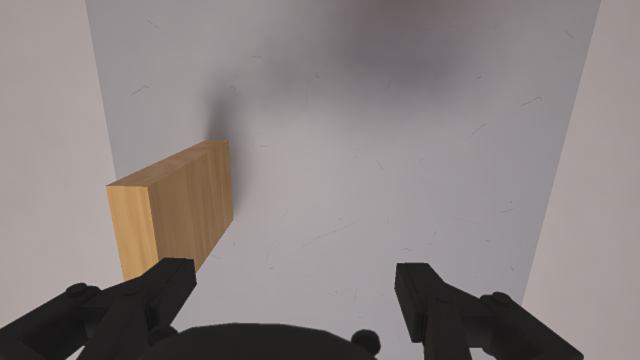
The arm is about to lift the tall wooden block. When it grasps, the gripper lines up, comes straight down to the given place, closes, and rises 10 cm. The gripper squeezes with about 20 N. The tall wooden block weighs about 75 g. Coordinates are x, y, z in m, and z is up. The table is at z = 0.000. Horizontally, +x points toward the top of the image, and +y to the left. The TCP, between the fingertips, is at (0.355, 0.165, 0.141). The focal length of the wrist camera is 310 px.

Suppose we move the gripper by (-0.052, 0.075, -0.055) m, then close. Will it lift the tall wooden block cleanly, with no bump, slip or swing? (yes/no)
no

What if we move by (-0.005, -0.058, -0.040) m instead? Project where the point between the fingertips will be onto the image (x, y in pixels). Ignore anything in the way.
(429, 234)

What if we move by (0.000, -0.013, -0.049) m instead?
(331, 214)

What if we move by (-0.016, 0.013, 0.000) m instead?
(258, 312)

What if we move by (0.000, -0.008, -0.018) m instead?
(321, 247)

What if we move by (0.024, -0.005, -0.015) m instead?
(311, 190)

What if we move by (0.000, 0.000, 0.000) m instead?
(294, 274)

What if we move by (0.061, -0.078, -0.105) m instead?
(441, 83)
